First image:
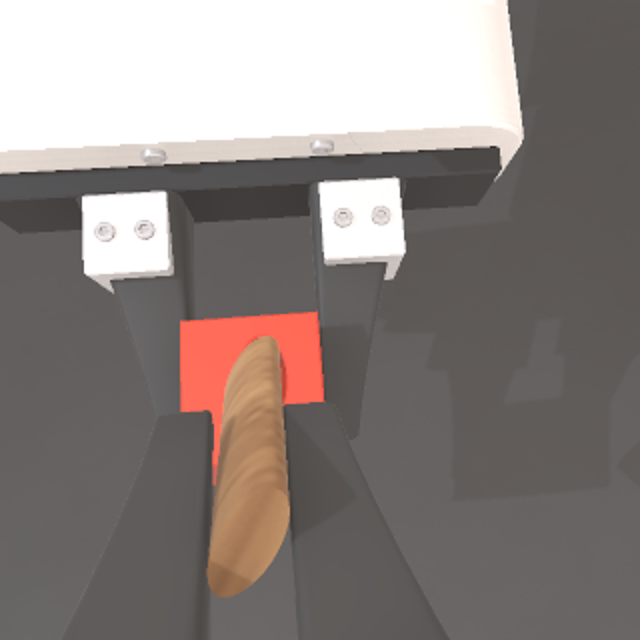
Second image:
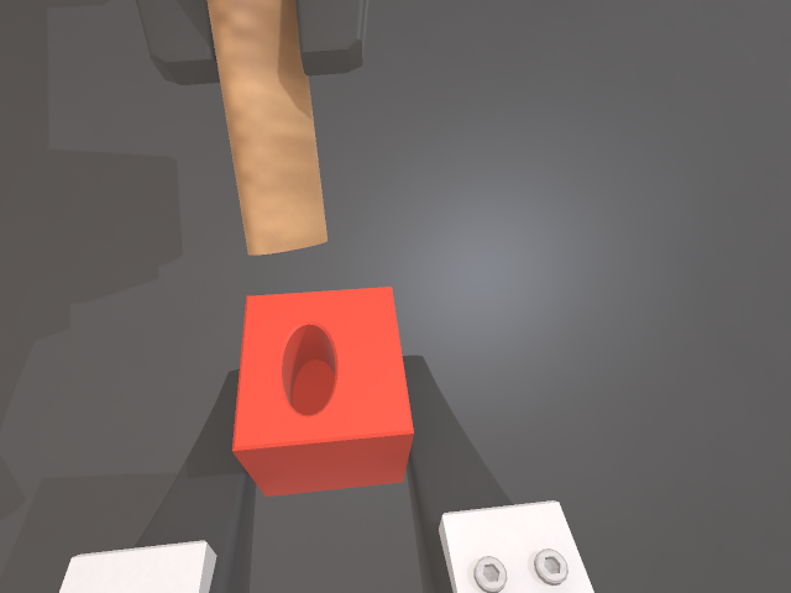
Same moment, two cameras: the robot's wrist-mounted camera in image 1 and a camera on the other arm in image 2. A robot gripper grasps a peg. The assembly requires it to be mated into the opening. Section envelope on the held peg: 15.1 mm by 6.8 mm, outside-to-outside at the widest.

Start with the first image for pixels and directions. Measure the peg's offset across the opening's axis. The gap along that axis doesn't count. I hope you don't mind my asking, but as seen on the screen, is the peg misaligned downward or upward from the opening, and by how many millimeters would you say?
Downward, 5 mm

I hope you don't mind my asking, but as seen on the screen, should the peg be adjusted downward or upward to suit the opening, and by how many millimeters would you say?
Upward, 5 mm

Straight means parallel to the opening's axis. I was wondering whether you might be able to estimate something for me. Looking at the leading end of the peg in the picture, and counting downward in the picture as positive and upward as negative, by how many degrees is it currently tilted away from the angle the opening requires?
-40°

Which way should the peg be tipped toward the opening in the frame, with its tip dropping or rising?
dropping

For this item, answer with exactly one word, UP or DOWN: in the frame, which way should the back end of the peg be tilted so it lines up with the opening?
UP

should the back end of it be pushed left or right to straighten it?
left

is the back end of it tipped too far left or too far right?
right

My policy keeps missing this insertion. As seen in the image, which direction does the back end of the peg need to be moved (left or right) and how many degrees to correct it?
Left, 6 degrees

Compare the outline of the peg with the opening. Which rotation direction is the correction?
Counterclockwise

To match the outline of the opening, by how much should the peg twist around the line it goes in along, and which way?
Anticlockwise, 29°.

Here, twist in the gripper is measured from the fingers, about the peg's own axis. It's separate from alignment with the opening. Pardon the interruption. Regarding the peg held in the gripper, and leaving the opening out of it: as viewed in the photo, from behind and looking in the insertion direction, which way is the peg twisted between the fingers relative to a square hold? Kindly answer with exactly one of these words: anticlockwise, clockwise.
clockwise

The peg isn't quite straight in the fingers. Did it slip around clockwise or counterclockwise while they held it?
It slipped around clockwise, 28 degrees.
